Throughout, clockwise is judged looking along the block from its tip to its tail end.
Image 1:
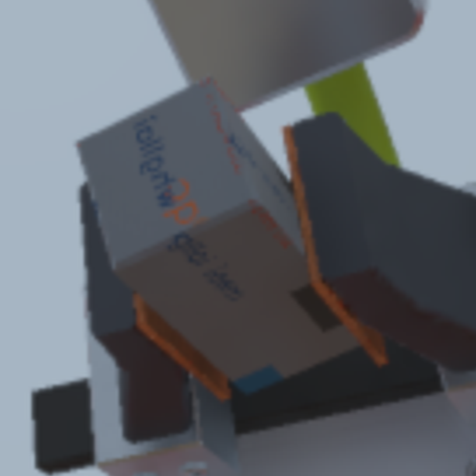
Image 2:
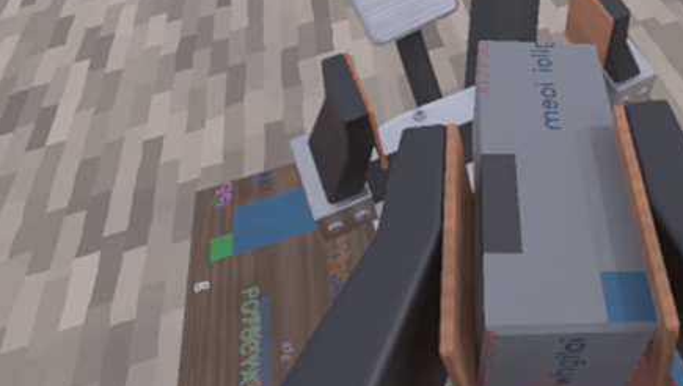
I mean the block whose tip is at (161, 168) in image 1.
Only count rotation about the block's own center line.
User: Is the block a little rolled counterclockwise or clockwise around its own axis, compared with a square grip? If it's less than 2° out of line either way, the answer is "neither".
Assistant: Counterclockwise

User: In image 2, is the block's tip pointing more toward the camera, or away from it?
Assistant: Away

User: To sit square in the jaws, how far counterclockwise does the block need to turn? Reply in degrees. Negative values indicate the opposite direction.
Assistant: -10.9

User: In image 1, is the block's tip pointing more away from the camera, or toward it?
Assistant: Toward
